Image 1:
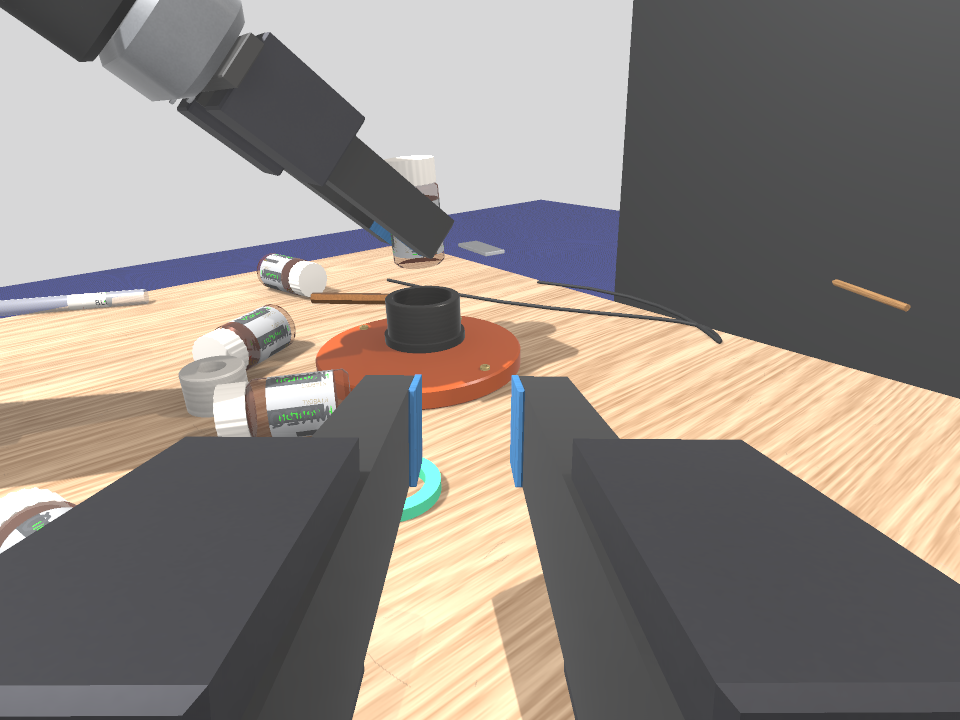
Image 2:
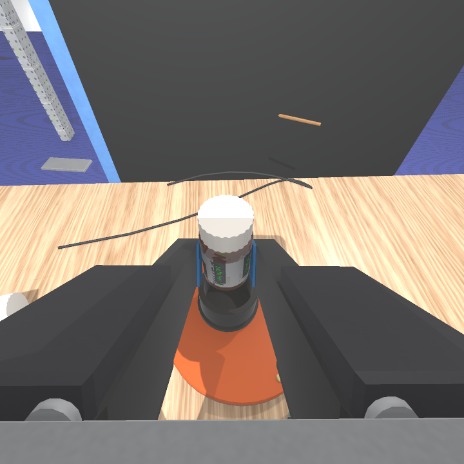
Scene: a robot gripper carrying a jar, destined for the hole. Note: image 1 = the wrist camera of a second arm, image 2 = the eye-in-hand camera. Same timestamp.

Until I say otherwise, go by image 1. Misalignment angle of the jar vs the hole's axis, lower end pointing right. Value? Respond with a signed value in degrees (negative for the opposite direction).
2

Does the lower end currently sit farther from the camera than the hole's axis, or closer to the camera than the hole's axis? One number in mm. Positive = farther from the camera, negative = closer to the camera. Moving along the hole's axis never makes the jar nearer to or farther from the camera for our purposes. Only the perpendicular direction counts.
1.6

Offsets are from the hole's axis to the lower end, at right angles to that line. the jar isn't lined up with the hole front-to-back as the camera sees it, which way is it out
back, away from the camera
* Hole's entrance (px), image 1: (422, 296)
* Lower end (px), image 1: (419, 263)
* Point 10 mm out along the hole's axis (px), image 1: (421, 278)
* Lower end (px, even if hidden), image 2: (226, 271)
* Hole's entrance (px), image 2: (228, 286)
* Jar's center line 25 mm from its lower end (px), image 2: (226, 249)
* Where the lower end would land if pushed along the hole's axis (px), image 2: (226, 285)
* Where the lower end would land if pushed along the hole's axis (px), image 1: (422, 295)
